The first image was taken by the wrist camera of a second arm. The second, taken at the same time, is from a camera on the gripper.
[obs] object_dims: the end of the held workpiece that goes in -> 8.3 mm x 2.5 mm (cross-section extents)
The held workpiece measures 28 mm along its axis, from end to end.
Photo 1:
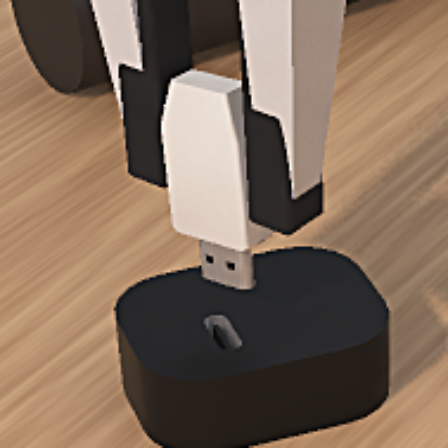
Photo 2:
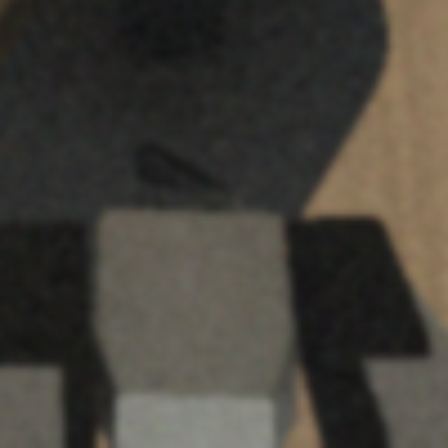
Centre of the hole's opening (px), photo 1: [222, 332]
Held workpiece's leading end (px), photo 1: [228, 281]
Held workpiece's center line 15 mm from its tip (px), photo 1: [217, 176]
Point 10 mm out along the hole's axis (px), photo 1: [218, 268]
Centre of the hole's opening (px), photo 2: [180, 181]
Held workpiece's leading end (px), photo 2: [189, 204]
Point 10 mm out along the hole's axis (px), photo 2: [192, 249]
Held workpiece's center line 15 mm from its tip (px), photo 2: [192, 313]
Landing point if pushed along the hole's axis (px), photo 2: [181, 158]
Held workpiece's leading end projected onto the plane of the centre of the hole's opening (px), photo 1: [231, 326]
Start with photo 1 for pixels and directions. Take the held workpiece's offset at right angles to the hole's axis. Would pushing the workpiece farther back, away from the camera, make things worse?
Yes
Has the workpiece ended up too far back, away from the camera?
Yes
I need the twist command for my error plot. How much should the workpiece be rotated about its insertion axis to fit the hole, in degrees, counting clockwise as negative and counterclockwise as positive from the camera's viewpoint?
-32°
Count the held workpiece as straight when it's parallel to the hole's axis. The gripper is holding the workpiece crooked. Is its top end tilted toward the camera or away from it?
away
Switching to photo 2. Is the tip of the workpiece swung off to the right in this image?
Yes.
